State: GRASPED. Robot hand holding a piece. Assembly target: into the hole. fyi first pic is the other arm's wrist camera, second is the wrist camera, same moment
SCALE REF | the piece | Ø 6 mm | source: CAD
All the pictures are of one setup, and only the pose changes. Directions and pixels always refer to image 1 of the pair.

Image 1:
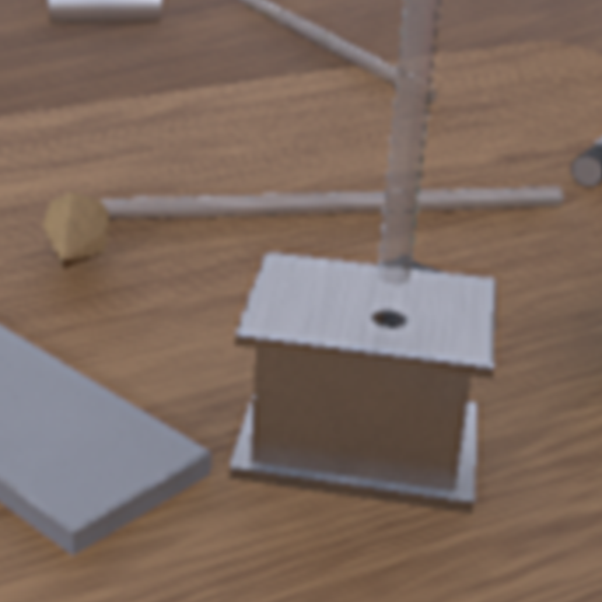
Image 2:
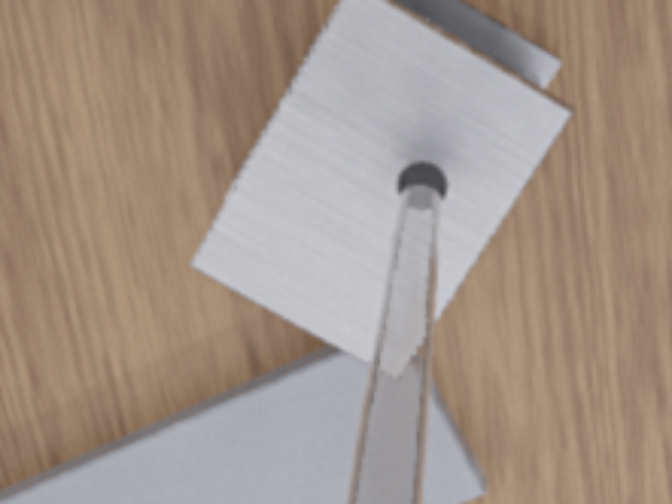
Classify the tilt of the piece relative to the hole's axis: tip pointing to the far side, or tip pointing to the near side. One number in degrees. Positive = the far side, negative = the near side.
0

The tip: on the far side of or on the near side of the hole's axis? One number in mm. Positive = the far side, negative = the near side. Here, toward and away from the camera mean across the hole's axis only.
0.0
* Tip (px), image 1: [393, 277]
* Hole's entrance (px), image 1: [389, 319]
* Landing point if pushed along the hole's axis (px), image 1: [389, 319]
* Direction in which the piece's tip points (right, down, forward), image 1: [-0.03, 0.90, 0.44]

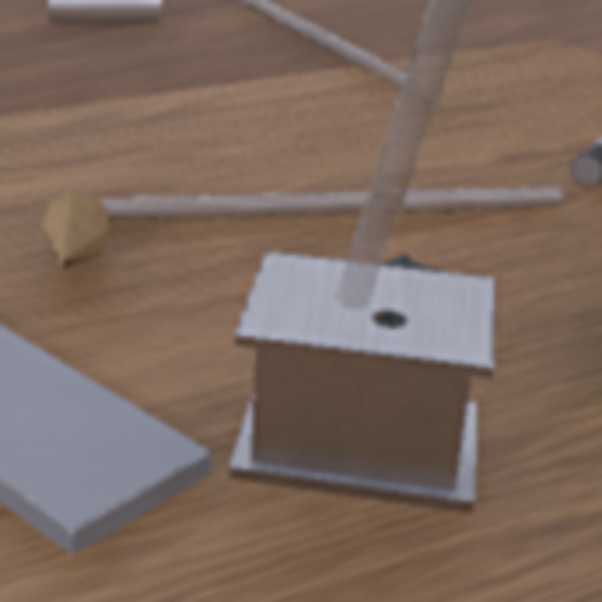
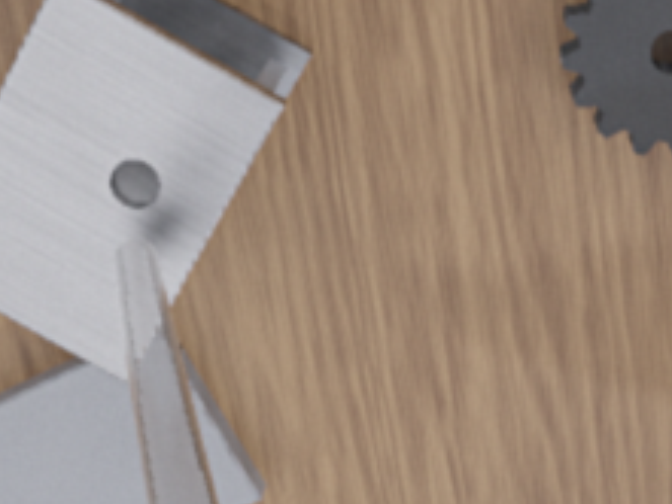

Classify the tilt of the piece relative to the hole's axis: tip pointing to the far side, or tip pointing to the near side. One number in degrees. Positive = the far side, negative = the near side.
13

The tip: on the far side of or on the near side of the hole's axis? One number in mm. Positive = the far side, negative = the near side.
-4.8
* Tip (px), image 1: [352, 298]
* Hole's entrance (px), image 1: [389, 319]
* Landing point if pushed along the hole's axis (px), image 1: [350, 327]
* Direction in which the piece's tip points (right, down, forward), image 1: [-0.17, 0.74, 0.65]

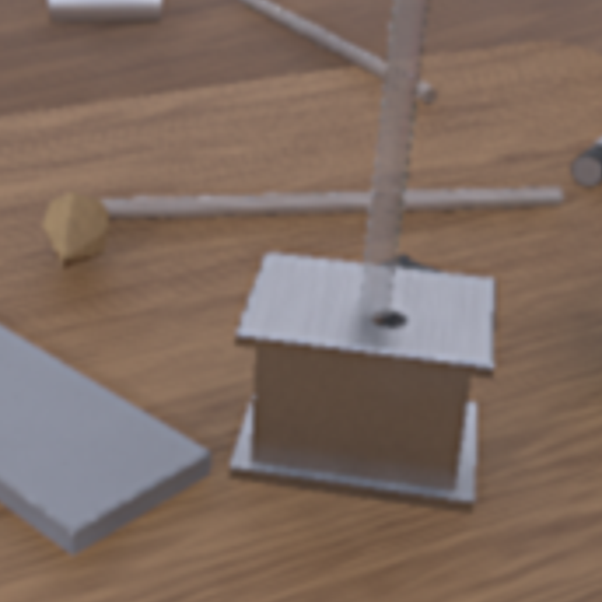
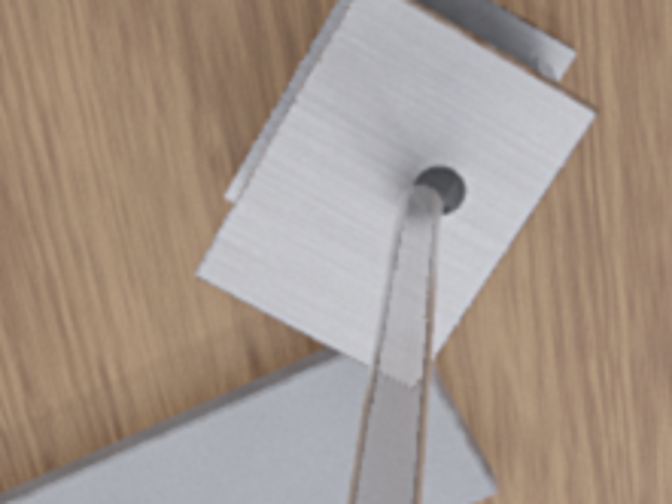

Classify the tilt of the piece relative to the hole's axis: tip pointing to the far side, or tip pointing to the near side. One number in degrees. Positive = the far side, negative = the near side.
-3

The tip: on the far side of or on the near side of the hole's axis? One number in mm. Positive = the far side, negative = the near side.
1.3
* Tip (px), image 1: [374, 310]
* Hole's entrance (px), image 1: [389, 319]
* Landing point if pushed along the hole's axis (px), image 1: [373, 314]
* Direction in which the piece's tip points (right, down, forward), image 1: [-0.06, 0.91, 0.40]

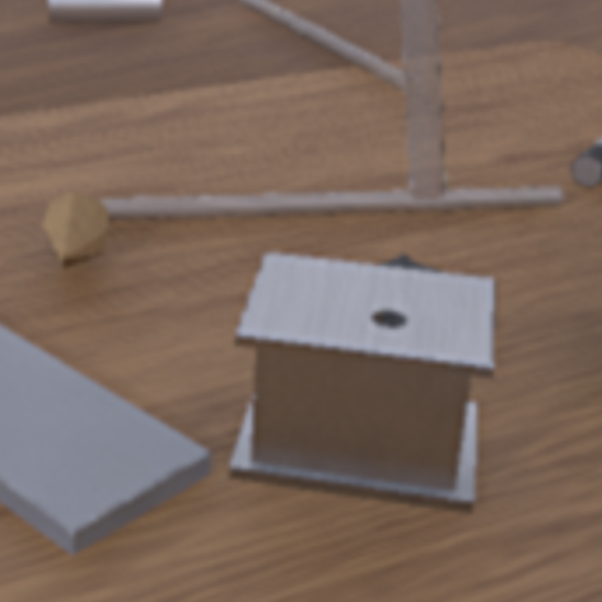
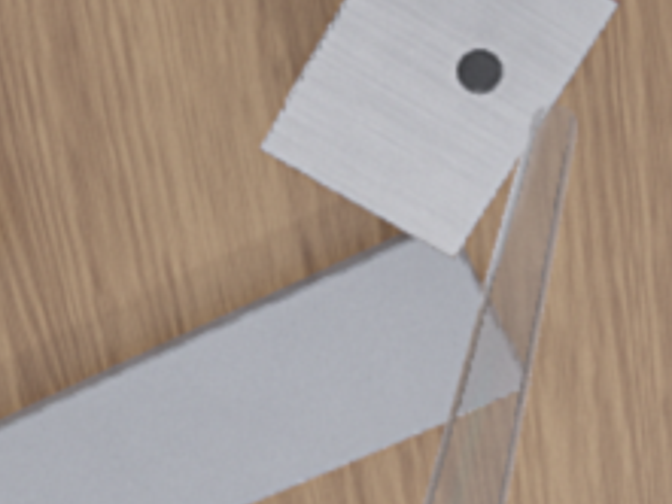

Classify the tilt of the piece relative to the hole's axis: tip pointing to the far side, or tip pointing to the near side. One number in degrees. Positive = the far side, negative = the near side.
-4

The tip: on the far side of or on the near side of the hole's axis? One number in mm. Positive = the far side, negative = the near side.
-8.1
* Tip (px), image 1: [428, 194]
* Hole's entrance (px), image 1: [389, 319]
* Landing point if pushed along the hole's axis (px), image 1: [411, 343]
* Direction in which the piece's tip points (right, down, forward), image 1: [0.10, 0.93, 0.36]

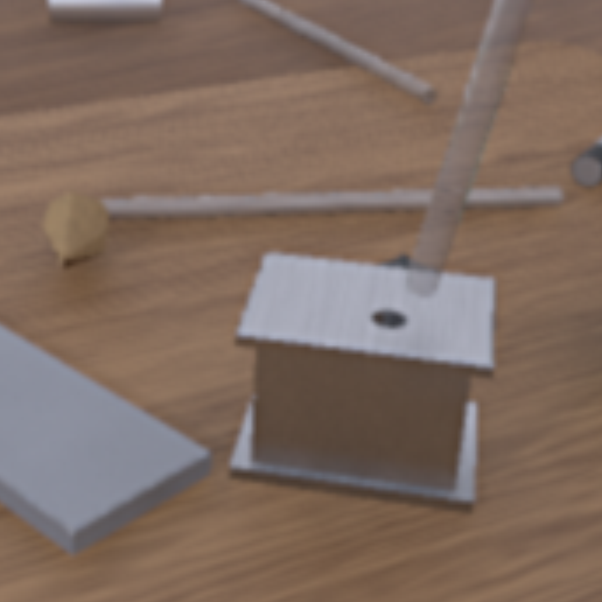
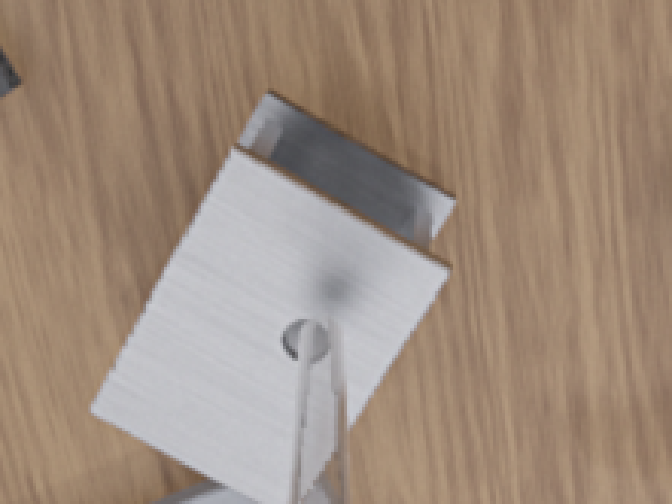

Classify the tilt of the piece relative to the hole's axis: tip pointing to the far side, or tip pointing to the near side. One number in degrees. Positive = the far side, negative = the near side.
1

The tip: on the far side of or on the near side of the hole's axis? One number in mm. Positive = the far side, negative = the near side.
-0.7
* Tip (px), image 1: [420, 288]
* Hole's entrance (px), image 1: [389, 319]
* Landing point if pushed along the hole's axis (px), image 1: [415, 323]
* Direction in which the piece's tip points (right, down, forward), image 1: [-0.21, 0.86, 0.47]

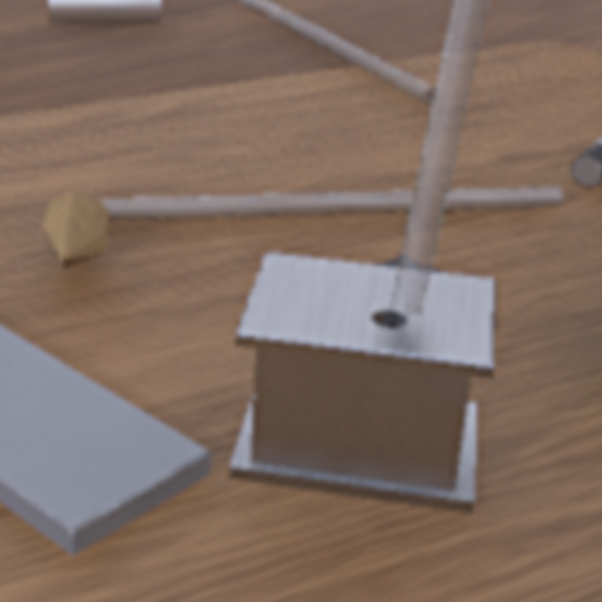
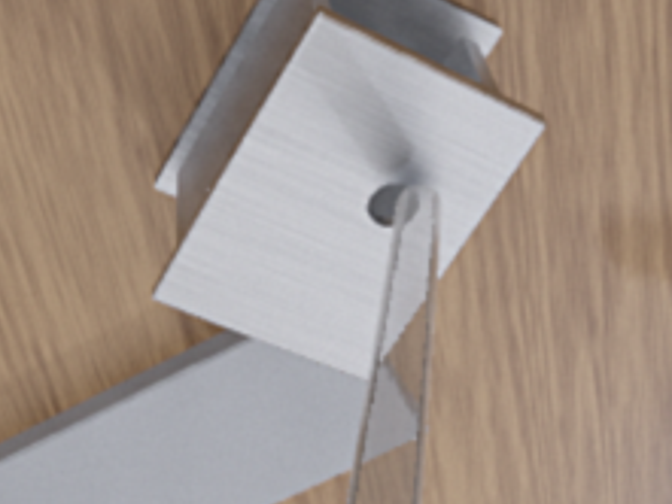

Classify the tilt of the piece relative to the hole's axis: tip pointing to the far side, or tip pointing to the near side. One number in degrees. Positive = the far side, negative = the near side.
-16

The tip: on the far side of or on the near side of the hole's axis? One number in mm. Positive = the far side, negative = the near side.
-1.9
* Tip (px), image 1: [405, 310]
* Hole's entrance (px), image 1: [389, 319]
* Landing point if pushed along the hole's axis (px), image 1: [403, 325]
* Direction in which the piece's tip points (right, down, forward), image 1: [-0.18, 0.96, 0.20]
